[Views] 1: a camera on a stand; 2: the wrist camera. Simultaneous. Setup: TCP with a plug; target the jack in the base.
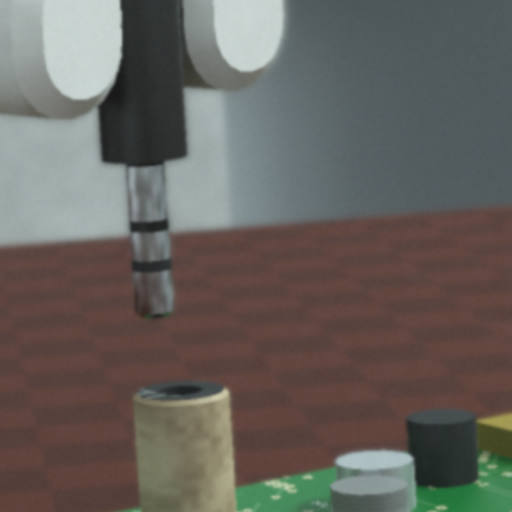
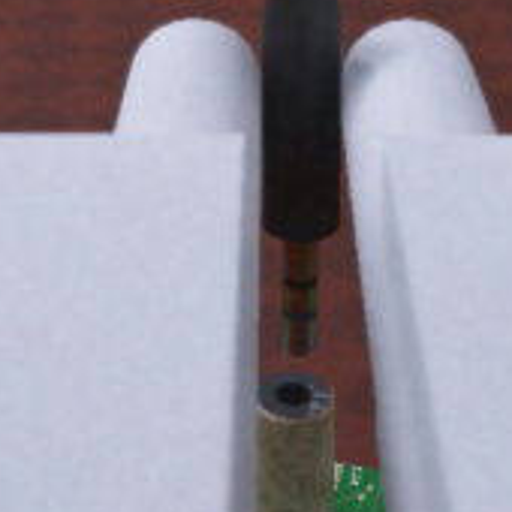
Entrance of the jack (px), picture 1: (180, 390)
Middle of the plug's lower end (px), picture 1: (155, 316)
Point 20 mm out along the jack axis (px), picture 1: (165, 165)
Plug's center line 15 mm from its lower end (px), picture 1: (143, 147)
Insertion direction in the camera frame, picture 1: [0.08, 0.99, 0.14]
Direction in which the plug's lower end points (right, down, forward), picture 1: [0.08, 0.99, 0.14]
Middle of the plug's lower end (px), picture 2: (299, 349)
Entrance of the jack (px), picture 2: (293, 394)
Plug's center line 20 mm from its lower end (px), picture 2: (301, 166)
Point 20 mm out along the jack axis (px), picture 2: (294, 217)
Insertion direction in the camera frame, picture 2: [0.01, 0.96, 0.27]
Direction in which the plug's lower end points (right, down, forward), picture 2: [0.01, 0.96, 0.27]
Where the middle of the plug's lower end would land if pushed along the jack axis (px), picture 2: (299, 407)
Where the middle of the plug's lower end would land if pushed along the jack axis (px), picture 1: (159, 389)
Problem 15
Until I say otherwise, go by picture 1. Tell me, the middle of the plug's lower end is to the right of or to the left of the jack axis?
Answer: Left
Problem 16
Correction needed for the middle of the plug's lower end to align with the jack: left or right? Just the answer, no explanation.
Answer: Right
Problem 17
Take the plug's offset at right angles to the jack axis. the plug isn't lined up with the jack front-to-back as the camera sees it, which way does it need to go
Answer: forward, toward the camera
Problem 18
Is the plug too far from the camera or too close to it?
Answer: Too far from the camera, by 1.1 mm.
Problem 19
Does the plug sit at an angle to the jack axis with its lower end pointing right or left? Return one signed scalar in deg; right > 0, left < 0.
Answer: 0
